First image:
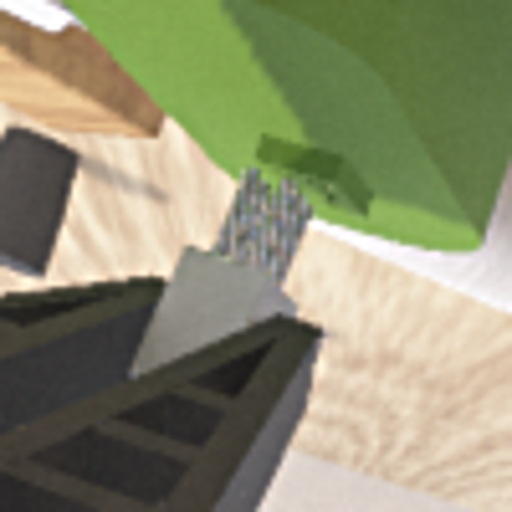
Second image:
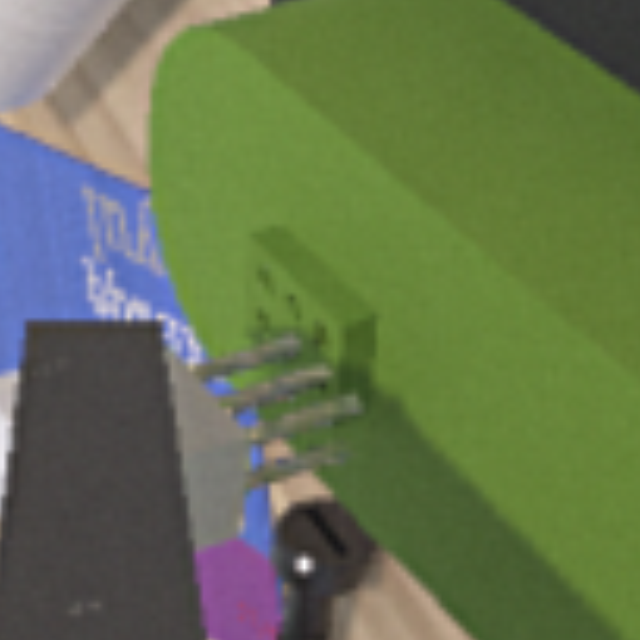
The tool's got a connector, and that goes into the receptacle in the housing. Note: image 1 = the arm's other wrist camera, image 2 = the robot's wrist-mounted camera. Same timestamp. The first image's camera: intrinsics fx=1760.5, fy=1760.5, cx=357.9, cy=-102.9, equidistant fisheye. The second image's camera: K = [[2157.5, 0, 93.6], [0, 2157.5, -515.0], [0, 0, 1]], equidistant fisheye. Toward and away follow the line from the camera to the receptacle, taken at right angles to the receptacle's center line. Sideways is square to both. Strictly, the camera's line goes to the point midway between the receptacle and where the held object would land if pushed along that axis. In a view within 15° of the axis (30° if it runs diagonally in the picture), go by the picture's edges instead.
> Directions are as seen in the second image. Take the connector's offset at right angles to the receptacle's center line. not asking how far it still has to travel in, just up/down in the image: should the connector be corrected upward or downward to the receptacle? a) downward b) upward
b

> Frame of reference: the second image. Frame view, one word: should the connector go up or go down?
up

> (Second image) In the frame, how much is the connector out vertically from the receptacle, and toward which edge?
4.8 mm, toward the bottom edge

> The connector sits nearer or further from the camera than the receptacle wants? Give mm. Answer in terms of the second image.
Nearer, 5.3 mm.
